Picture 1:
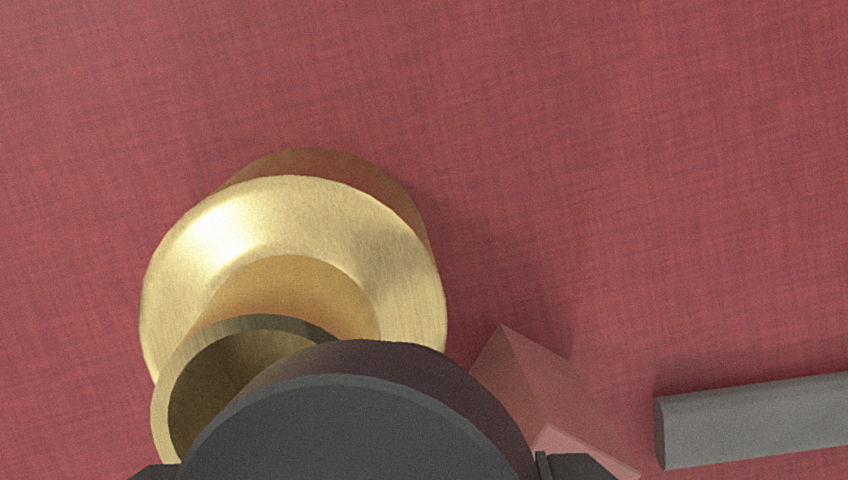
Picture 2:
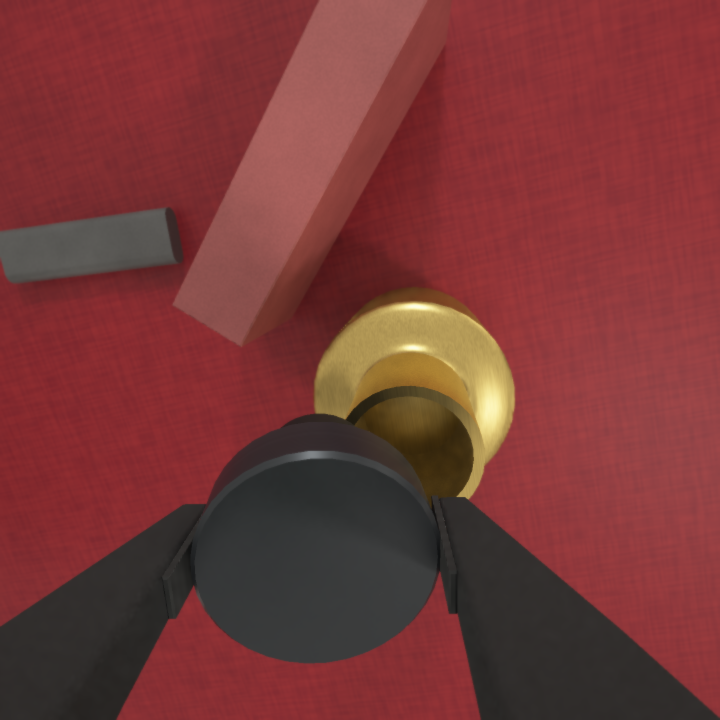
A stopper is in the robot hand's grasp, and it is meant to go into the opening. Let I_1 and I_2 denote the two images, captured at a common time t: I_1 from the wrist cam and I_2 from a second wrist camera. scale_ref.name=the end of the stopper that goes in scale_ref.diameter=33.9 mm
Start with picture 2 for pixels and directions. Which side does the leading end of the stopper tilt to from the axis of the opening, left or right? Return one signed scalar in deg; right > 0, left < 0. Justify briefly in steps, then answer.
Leading end at (318, 463)
30 mm back along its center line: (318, 532)
If it were straight, that would be at (289, 526)
The difference has a component of 29.3 px right
At about 4.77 px/mm, that's 29.3 / 4.77 = 6.1 mm
Its rear end leans asin(6.1 / 30) = 12° that way, so its leading end points left
=> -12
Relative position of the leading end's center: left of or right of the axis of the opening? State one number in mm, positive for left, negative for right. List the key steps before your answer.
Leading end at (318, 463), opening at (409, 456)
Gap along the axis ≈ 4.3 mm
Pushed straight in, it lands at (321, 456)
Its miss has a component of 85.1 px left
Scale that way ≈ 3.65 px/mm
Offset = 85.1 / 3.65 = 23.3 mm
=> 23.3
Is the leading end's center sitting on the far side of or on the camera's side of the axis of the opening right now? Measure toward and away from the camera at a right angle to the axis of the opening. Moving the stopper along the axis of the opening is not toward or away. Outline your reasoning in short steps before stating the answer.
Picture 2: leading end at (318, 463), opening at (409, 456)
Picture 1: leading end at (402, 421), opening at (265, 420)
Let g be the gap along the axis, d the offset away from picture 2's camera, and s the offset to the right in picture 2
s ≈ -23.3 mm
In picture 2 it looks 3.3 mm out along the axis: 0.42 g + 0.89 d + 0.19 s = 3.3
In picture 1 it looks -5.8 mm out along the axis: 0.47 g - 0.88 d + 0.08 s = -5.8
Solving: g = 4.2 mm, d = 6.7 mm
=> far side
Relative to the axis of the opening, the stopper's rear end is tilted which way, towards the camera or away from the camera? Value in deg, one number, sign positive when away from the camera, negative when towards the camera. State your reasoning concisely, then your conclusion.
If it were straight, the stopper would be seen about 28° from end-on
It's seen about 28° from end-on
Its rear end leans 28 - 28 = 0°
=> 0
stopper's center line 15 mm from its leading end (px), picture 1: (386, 462)
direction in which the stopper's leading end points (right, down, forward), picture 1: [0.14, -0.18, 0.97]
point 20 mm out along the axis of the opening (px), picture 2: (407, 493)
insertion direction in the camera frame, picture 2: [0.12, -0.23, 0.97]
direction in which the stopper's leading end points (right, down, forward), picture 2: [-0.08, -0.27, 0.96]
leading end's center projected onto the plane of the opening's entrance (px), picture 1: (402, 410)
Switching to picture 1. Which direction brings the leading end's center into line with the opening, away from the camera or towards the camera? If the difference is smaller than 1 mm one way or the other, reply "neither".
away
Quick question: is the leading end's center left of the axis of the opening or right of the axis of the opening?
right
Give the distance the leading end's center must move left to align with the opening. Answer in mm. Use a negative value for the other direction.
23.8
